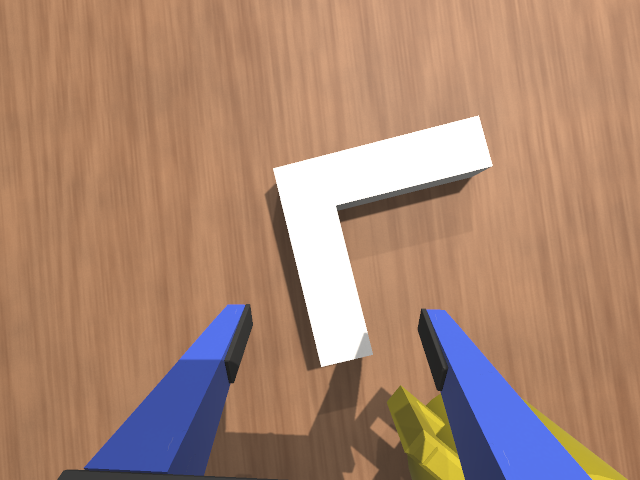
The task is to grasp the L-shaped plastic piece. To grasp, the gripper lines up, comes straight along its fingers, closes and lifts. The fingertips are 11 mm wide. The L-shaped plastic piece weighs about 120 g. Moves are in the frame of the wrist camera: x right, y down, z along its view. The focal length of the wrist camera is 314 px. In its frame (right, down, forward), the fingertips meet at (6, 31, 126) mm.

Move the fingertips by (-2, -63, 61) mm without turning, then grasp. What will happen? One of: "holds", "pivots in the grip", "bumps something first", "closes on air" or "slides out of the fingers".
bumps something first

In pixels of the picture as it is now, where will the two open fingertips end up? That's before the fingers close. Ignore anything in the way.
(270, 185) and (383, 186)

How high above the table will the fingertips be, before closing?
9 mm
